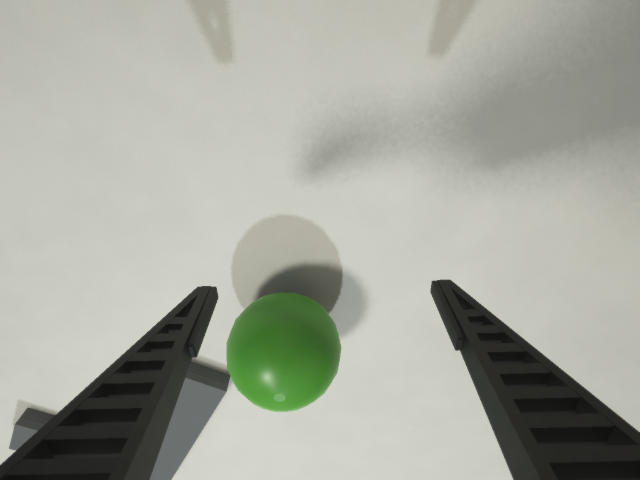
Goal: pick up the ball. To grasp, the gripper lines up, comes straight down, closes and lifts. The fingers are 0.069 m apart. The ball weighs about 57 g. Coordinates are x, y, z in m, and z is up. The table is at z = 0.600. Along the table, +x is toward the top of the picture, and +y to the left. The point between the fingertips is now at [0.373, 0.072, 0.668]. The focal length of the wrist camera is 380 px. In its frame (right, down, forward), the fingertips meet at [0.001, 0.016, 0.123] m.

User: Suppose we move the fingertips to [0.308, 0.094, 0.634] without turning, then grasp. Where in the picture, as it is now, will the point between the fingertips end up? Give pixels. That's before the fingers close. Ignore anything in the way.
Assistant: [278, 356]

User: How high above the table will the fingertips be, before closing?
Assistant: 0.034 m

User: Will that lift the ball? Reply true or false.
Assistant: true
